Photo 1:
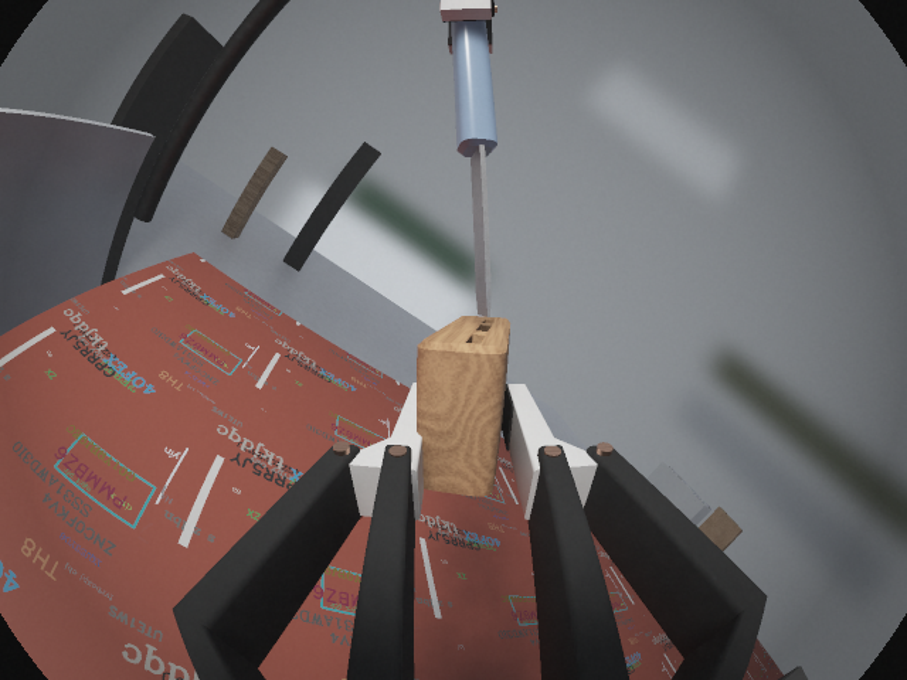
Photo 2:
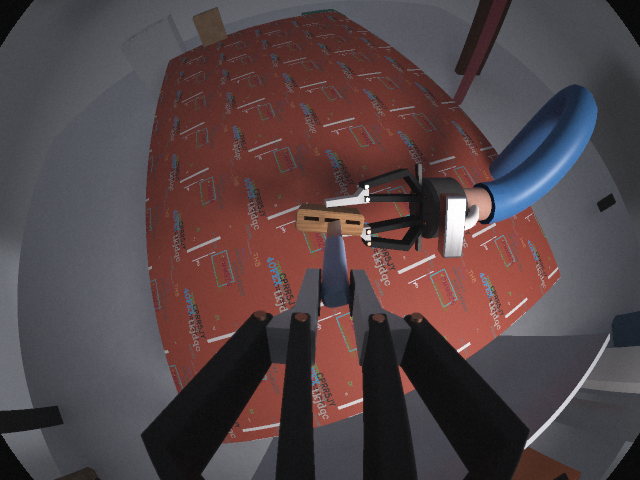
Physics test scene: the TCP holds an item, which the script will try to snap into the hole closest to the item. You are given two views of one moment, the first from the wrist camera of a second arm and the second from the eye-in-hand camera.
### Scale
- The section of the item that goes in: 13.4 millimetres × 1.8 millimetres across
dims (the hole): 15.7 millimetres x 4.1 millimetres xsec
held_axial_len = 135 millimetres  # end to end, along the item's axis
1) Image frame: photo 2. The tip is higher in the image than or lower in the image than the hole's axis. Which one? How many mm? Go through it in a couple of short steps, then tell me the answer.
Tip at (334, 221), hole at (332, 220)
Gap along the axis ≈ 4.5 mm
Pushed straight in, it lands at (333, 220)
Its miss has a component of 0.1 px toward the bottom of the picture
Scale that way ≈ 0.92 px/mm
Offset = 0.1 / 0.92 = 0.1 mm
Answer: 0.1 mm lower
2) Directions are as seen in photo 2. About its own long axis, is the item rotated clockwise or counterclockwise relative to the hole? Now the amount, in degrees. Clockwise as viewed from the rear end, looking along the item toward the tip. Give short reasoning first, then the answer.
Across its tip, its midline runs from (328, 223) to (340, 220)
Matched to the hole, that would run from (327, 220) to (340, 222)
So it's rolled about 21° counterclockwise
Answer: 21° counterclockwise
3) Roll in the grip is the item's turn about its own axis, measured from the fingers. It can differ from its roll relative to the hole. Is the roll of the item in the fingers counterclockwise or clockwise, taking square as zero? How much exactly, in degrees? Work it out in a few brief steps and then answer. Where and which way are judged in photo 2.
Across its tip, its midline runs from (328, 223) to (340, 220)
Square in the fingers, that would run from (327, 221) to (340, 221)
So it's rolled about 17° counterclockwise
Answer: 17° counterclockwise
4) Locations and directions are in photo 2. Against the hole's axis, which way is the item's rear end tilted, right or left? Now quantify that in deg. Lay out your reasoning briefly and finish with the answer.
Tip at (334, 221)
50 mm back along its center line: (334, 238)
If it were straight, that would be at (335, 234)
The difference has a component of 1.1 px left
At about 1.2 px/mm, that's 1.1 / 1.2 = 0.9 mm
Its rear end leans asin(0.9 / 50) = 1° that way, so its tip points right
Answer: 1° left
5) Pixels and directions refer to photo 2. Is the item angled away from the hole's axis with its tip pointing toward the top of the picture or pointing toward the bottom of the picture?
up
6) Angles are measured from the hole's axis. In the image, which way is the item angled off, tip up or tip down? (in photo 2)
Tip up
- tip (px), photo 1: (483, 315)
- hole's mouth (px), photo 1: (483, 327)
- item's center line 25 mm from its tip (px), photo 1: (481, 243)
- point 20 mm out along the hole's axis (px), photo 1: (486, 271)
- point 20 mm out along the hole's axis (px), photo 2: (332, 224)
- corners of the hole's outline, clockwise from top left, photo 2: (325, 217), (339, 219), (339, 223), (324, 221)
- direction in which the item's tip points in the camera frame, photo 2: [0.05, -0.36, 0.93]
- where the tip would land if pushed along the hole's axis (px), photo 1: (483, 328)
